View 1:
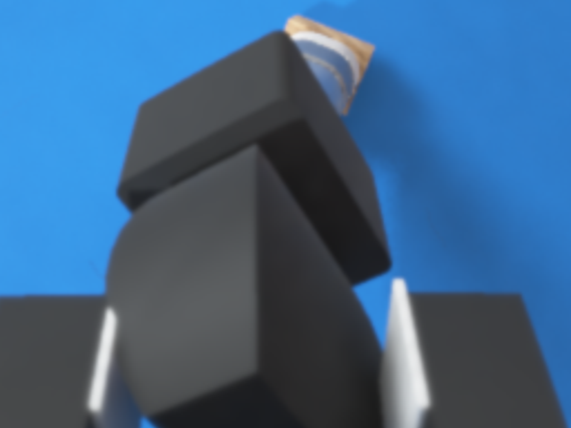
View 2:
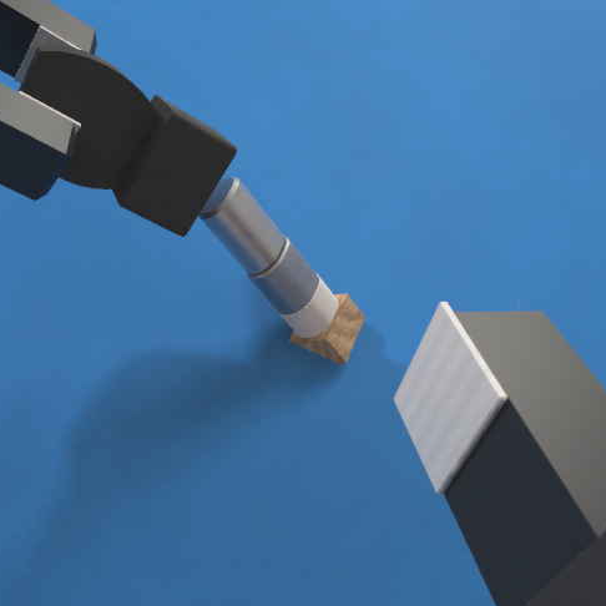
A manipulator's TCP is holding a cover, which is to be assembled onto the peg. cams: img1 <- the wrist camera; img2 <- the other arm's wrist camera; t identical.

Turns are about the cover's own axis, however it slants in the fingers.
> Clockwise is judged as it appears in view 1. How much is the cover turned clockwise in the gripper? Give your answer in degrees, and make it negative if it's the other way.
-30

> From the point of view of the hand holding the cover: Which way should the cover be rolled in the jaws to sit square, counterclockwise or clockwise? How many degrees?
clockwise, 30 deg

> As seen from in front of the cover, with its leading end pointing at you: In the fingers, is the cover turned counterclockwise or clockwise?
clockwise
